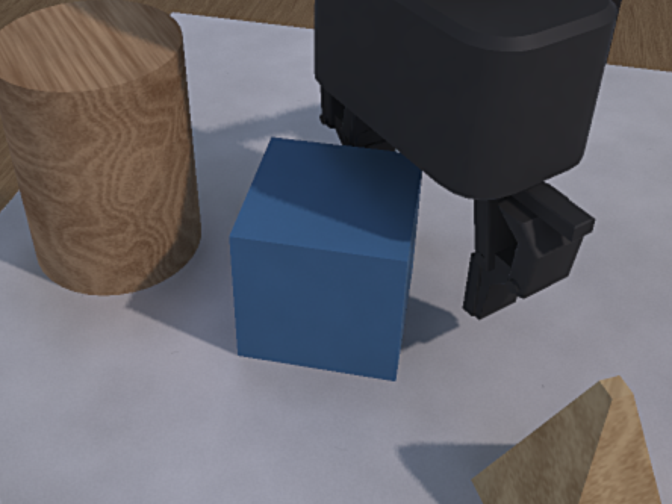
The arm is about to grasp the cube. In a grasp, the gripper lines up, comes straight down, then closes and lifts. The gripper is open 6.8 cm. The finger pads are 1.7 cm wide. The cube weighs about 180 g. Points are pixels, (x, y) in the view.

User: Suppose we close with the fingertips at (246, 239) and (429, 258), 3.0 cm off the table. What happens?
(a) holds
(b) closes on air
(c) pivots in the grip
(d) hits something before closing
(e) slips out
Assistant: a
